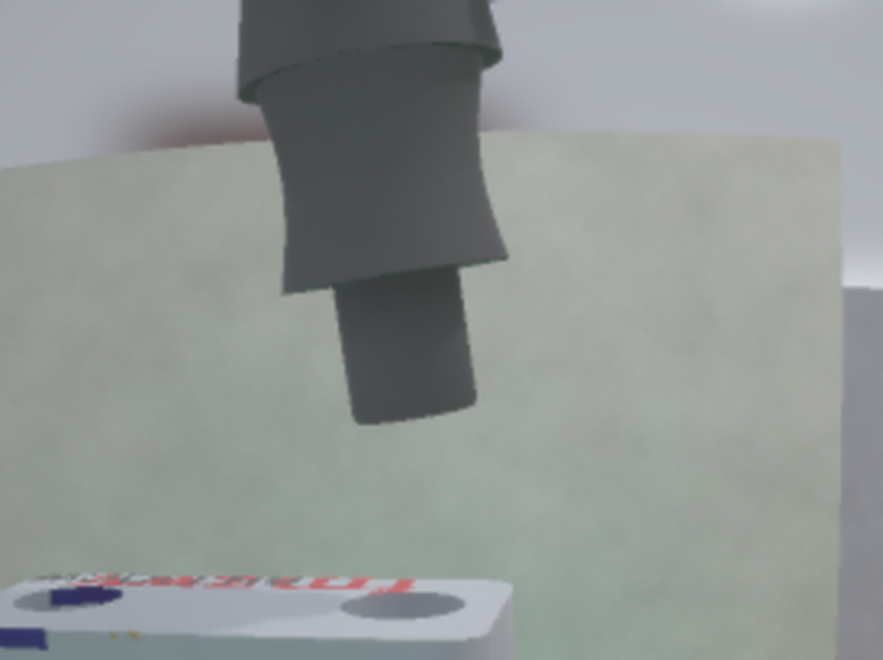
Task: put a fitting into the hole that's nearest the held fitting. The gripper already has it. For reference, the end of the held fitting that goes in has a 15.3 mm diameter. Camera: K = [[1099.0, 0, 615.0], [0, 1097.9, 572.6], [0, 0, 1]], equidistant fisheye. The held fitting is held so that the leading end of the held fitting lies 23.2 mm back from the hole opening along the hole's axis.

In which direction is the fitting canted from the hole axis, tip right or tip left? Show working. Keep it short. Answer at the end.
Tip at (415,413)
30 mm back along its center line: (380,167)
If it were straight, that would be at (416,166)
The difference has a component of 35.9 px left
At about 8.36 px/mm, that's 35.9 / 8.36 = 4.3 mm
Its rear end leans asin(4.3 / 30) = 8° that way, so its tip points right
Answer: right
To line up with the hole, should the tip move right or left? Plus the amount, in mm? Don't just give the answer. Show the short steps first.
Tip at (415,413), hole at (403,604)
Gap along the axis ≈ 23.2 mm
Pushed straight in, it lands at (419,601)
Its miss has a component of 16.6 px right
Scale that way ≈ 8.11 px/mm
Offset = 16.6 / 8.11 = 2.0 mm
Answer: left, 2.0 mm
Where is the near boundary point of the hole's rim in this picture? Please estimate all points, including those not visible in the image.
(402,619)
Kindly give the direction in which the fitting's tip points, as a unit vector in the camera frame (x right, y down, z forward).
[0.12, 0.96, 0.26]
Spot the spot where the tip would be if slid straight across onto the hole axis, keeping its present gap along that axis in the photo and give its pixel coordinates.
(398,414)
